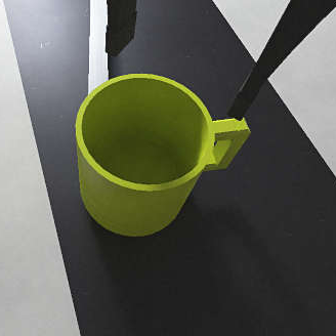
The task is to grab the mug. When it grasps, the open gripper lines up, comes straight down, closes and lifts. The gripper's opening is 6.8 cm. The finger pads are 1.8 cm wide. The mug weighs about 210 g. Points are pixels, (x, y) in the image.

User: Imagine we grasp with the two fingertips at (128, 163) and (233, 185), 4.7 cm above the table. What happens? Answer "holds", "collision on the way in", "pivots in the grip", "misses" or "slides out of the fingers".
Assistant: holds
